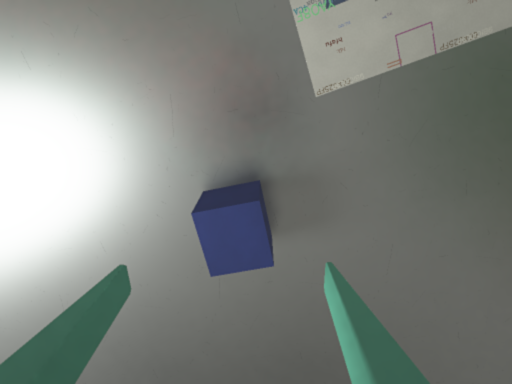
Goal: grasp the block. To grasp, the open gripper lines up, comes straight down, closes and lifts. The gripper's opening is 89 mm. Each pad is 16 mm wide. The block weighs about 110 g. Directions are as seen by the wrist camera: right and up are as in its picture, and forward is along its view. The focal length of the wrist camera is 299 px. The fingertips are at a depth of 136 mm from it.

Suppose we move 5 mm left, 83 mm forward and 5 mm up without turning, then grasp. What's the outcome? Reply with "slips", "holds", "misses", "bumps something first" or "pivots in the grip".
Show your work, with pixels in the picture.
Open fingertips: (170, 238) and (291, 236)
Their height above the table: 41 mm
Way in: clear.
The fingers overlap it by 4 mm from their tips.
Width at the pads: 51 mm
Once gripped, the pads press on it about 10° from head-on.
Weight: about 110 g
Center of mass: (236, 226), 0 mm horizontally from the middle of where it's gripped
The pads can hold that.
Answer: holds
